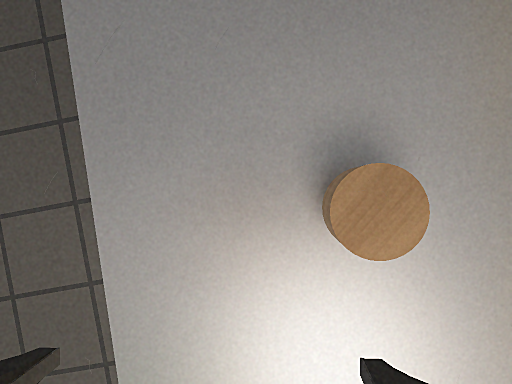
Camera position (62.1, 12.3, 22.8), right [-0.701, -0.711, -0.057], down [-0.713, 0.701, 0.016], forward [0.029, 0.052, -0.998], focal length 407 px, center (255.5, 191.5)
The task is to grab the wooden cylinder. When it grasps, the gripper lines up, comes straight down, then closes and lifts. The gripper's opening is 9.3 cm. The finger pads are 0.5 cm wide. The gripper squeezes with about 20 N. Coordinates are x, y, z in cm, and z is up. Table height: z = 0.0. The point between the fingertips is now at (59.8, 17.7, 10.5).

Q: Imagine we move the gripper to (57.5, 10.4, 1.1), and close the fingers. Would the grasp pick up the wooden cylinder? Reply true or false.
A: true

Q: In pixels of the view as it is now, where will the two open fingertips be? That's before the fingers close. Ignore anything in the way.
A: (278, 220) and (457, 223)

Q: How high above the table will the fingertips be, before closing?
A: 1.1 cm

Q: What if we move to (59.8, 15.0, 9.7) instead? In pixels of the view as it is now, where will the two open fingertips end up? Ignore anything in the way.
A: (128, 291) and (416, 298)

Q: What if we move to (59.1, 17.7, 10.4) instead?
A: (78, 371) and (376, 382)

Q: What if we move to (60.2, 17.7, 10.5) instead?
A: (53, 348) and (351, 358)

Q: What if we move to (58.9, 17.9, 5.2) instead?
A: (135, 323) and (346, 330)
